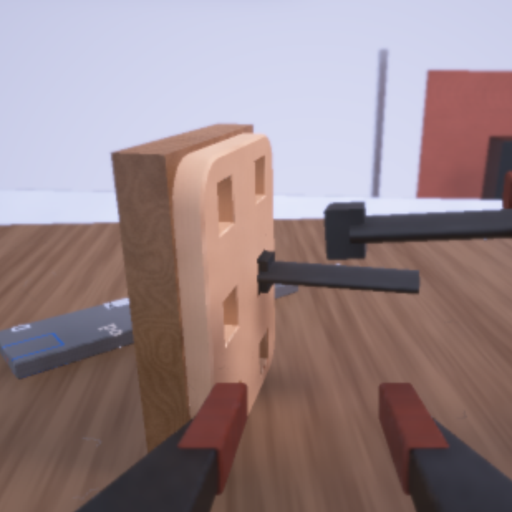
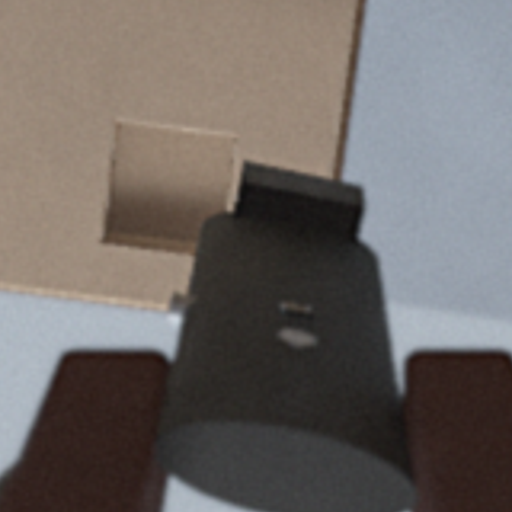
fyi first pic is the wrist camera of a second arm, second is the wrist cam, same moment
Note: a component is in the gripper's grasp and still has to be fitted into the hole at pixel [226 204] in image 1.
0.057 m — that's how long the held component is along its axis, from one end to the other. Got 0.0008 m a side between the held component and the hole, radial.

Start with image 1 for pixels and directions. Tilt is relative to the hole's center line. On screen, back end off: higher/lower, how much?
Higher, 6°

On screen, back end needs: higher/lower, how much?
Lower, 6°

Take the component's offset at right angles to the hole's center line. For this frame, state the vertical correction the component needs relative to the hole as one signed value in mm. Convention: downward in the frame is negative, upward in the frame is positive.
+4.8 mm

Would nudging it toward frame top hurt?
No

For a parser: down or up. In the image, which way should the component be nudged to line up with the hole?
up

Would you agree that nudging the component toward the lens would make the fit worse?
Yes
